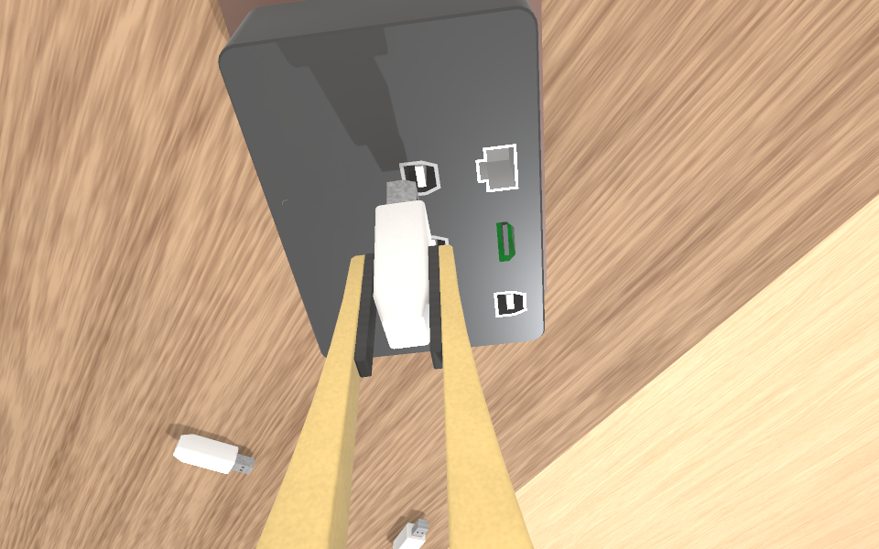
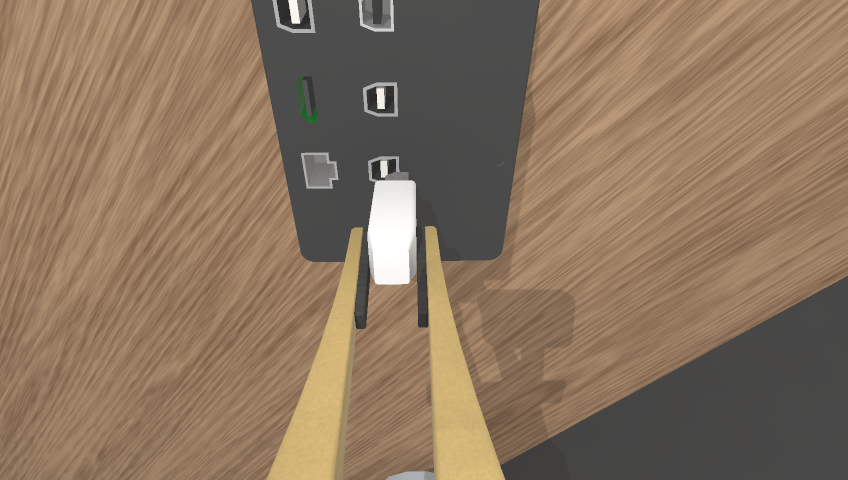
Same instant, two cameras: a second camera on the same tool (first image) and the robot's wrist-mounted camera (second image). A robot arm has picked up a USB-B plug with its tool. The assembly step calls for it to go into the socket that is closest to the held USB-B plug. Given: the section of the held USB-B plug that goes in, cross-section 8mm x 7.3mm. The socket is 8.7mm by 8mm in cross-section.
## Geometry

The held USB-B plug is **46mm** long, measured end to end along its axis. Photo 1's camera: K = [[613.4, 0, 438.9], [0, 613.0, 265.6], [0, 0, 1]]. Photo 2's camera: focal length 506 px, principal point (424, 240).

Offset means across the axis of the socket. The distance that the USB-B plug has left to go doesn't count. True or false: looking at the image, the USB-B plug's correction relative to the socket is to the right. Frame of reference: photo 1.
True
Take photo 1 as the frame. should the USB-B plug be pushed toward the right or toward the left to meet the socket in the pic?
toward the right
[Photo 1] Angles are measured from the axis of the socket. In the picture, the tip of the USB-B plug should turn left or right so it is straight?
right
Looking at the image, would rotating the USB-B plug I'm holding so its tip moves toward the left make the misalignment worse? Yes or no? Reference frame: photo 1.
Yes
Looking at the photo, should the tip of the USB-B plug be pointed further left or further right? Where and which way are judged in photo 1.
It should be pointed further right.
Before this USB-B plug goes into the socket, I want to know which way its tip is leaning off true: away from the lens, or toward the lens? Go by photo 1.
Toward the lens
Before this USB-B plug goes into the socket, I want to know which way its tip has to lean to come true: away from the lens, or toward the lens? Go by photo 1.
Away from the lens
